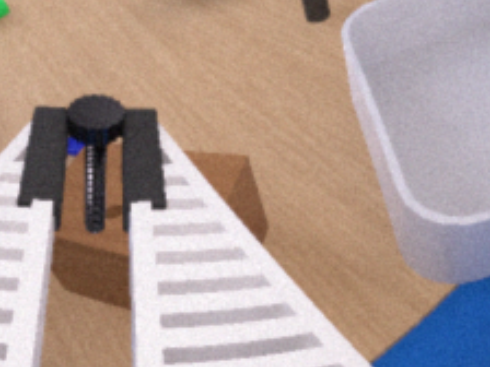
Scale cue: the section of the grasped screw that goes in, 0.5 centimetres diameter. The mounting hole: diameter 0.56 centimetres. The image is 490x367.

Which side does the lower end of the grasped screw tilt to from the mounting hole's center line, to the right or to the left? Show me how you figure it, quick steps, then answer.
Lower end at (94, 227)
30 mm back along its center line: (95, 138)
If it were straight, that would be at (47, 142)
The difference has a component of 44.3 px to the right
At about 4.7 px/mm, that's 44.3 / 4.7 = 9.4 mm
Its top leans asin(9.4 / 30) = 18° that way, so its lower end points to the left
Final answer: left
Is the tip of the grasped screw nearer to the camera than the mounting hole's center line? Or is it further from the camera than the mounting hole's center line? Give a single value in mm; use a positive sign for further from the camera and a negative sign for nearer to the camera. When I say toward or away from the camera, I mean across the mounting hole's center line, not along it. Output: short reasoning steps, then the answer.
Lower end at (94, 227), mounting hole at (113, 211)
Gap along the axis ≈ 14.3 mm
Pushed straight in, it lands at (113, 259)
Its miss has a component of 42.9 px nearer to the camera
Scale that way ≈ 2.59 px/mm
Offset = 42.9 / 2.59 = 16.6 mm
Final answer: -16.6
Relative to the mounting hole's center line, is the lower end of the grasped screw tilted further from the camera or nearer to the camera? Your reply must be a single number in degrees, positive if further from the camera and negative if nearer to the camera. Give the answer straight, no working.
8
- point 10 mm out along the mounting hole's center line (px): (101, 189)
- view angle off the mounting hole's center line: 45°
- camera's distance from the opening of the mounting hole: 16.7 cm
